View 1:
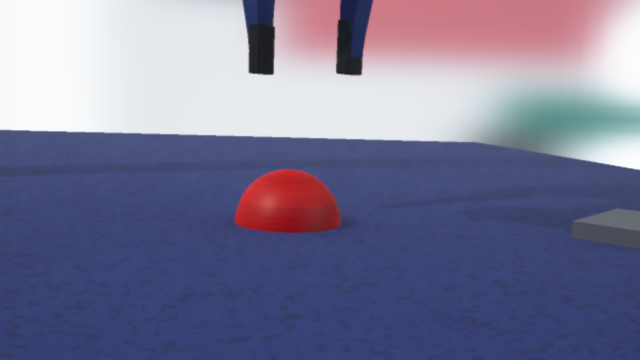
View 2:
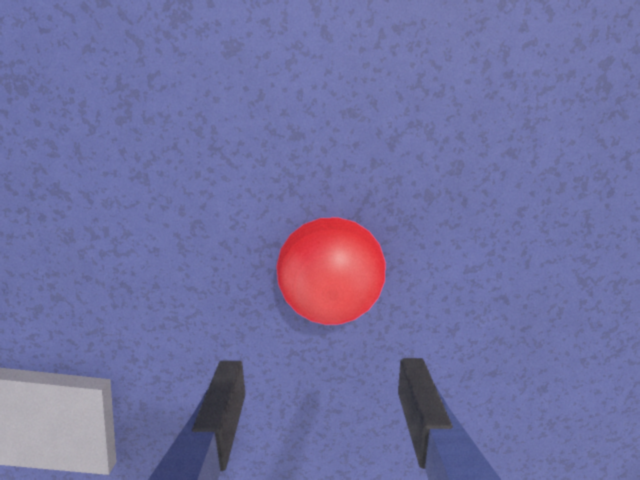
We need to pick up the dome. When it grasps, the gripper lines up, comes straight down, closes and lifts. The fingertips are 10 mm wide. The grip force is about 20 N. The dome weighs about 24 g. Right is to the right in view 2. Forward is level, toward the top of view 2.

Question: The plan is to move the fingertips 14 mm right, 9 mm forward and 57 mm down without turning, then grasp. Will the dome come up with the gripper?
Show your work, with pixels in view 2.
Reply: Open fingertips: (301, 270) and (405, 269)
Their height above the table: 18 mm
Way in: a finger hits the dome at (299, 286).
Answer: No
